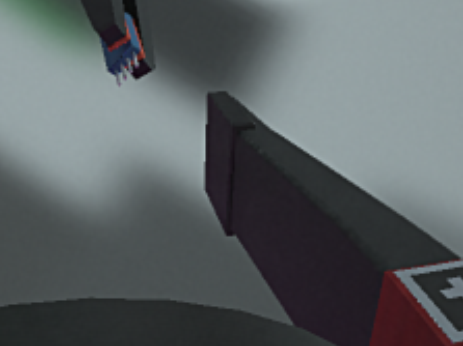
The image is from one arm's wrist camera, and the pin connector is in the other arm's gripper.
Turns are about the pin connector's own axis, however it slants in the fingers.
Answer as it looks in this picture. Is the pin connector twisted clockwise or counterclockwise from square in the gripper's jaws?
Counterclockwise
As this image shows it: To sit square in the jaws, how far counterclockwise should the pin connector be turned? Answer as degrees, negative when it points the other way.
-18.7
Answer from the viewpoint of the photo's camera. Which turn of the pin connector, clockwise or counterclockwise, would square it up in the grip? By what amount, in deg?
Clockwise, 18.7°
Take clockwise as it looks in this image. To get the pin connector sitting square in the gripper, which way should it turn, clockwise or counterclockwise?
Clockwise
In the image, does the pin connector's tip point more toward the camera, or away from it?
Toward
